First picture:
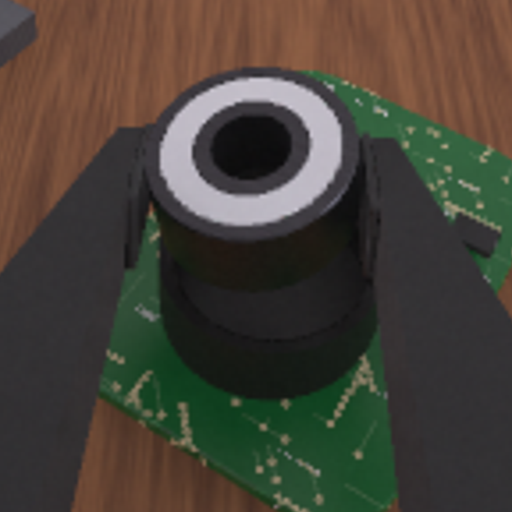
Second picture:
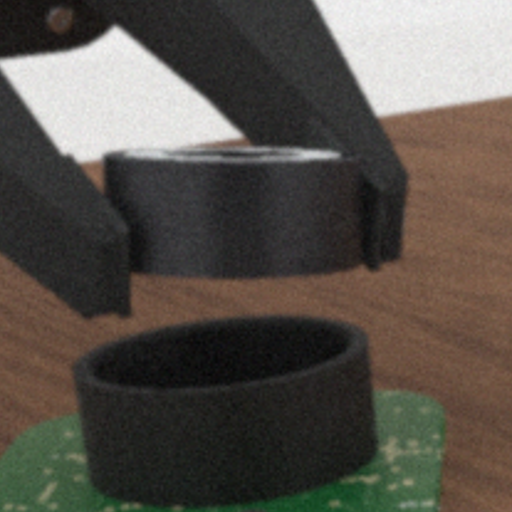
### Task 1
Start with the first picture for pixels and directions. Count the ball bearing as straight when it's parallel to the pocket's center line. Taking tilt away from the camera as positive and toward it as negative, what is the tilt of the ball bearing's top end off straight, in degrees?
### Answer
-2°
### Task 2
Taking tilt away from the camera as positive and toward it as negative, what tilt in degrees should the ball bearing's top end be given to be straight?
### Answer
+2°
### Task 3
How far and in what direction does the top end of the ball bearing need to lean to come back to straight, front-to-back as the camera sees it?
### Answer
2° away from the camera
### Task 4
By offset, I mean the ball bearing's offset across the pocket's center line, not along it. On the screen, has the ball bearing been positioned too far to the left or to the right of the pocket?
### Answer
It has been positioned too far to the left.
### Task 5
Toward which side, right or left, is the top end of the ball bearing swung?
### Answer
left
